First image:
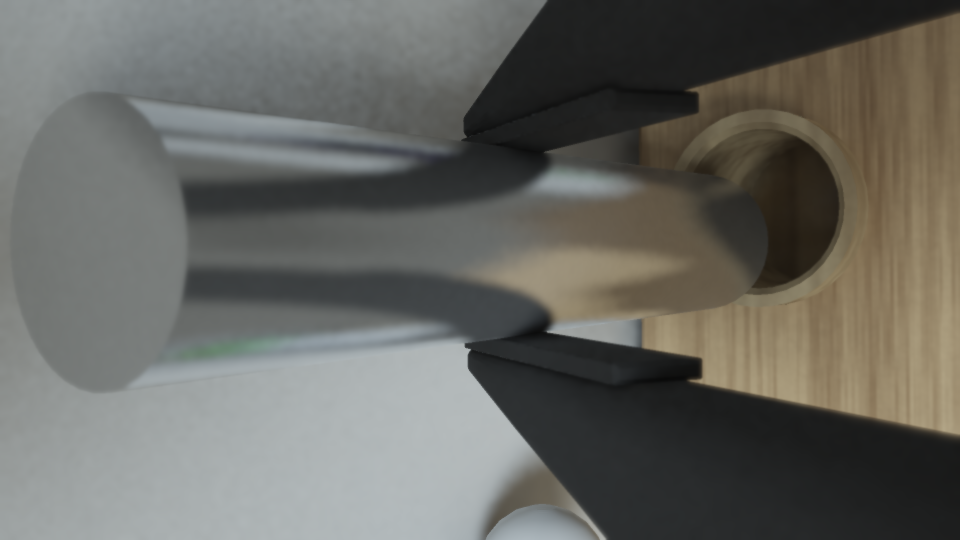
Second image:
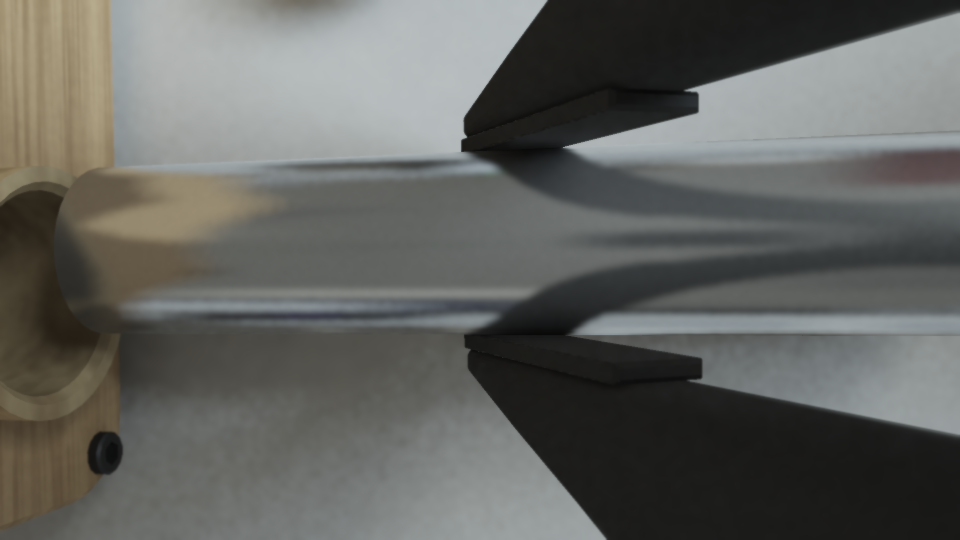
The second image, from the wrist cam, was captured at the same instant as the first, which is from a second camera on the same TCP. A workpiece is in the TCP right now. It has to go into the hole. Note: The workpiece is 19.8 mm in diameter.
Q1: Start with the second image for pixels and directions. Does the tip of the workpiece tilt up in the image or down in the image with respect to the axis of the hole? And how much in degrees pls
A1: 0°
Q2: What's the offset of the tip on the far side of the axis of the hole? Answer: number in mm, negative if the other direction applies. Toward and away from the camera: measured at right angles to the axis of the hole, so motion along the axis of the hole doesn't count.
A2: 7.2
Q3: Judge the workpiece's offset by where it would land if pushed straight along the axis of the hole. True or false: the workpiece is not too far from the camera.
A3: False
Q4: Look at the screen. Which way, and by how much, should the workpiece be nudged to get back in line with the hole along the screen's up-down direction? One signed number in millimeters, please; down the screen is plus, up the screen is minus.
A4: +4.8 mm
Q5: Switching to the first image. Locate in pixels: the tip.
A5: (702, 242)
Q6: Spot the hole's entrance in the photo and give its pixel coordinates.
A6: (755, 208)
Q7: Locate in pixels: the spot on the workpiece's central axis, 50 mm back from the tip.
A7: (514, 242)
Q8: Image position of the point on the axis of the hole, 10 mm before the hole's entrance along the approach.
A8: (729, 206)
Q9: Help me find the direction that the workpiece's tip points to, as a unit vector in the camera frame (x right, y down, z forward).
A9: [0.58, -0.02, 0.81]
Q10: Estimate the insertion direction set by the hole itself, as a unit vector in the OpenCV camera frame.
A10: [0.58, -0.02, 0.81]
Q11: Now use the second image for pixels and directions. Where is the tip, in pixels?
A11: (108, 250)
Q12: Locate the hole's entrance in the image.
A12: (51, 292)
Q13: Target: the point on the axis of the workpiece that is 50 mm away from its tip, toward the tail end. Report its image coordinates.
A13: (518, 242)
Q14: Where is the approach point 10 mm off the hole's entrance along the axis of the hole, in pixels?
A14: (129, 292)
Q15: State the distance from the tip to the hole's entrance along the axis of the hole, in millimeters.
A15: 2.5 mm
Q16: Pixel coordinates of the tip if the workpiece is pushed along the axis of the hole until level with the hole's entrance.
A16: (89, 251)
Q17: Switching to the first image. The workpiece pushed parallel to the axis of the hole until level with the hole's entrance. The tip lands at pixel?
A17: (708, 242)
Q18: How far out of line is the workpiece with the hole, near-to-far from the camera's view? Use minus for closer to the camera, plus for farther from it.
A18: +6.9 mm
